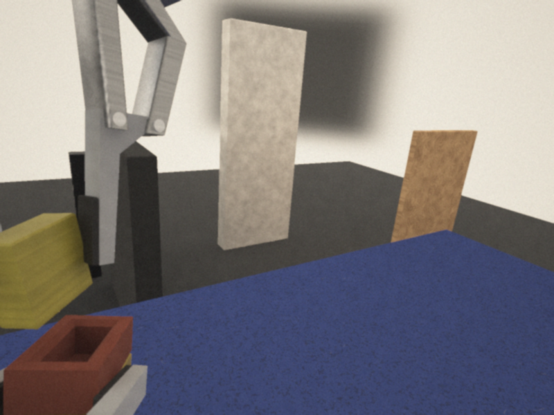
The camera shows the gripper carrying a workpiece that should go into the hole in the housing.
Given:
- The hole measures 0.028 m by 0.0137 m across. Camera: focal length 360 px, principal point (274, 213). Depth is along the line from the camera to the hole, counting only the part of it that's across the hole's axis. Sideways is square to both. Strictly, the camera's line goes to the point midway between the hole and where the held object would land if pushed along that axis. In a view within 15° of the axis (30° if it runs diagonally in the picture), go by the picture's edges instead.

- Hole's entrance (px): (79, 337)
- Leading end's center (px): (51, 304)
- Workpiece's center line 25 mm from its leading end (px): (30, 232)
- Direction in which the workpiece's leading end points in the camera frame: [0.06, 0.95, 0.32]
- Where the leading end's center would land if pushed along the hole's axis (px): (51, 345)
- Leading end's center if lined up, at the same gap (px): (80, 299)

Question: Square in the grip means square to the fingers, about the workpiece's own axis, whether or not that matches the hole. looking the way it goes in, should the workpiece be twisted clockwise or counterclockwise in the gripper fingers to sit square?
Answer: clockwise

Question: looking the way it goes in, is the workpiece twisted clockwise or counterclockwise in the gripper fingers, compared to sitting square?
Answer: counterclockwise

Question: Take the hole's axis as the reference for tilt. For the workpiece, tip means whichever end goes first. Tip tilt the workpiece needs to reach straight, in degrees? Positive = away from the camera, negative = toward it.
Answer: -7°

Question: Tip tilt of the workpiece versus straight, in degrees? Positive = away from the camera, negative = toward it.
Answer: +7°

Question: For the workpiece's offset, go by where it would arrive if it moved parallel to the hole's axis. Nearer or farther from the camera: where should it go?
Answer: farther

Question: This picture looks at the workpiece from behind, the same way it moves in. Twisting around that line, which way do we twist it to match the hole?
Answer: Counterclockwise.

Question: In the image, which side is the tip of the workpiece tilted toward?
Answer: Right

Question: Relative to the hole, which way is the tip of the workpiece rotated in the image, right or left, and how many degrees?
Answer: Right, 13 degrees
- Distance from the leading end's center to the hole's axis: 8.7 mm
